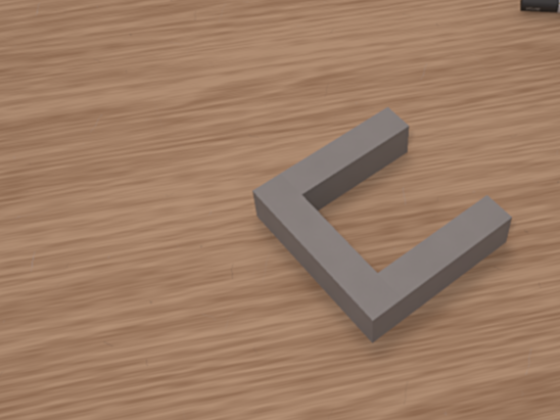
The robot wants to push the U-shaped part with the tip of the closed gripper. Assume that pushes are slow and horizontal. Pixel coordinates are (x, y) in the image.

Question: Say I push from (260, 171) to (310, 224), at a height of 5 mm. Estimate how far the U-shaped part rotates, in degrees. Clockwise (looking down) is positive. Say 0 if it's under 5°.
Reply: -12
